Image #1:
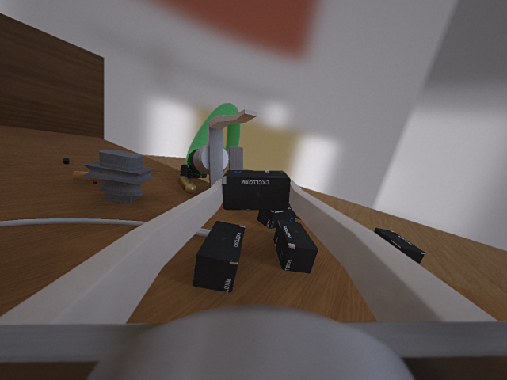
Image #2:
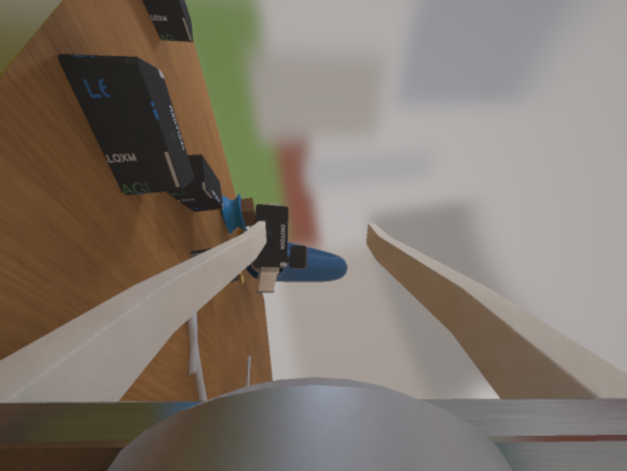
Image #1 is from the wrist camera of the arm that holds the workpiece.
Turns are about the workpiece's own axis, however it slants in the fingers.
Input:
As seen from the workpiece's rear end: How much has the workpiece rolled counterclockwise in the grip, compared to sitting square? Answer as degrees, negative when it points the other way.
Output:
0
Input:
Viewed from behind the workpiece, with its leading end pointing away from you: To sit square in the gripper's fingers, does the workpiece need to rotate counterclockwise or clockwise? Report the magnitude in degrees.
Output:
0 degrees
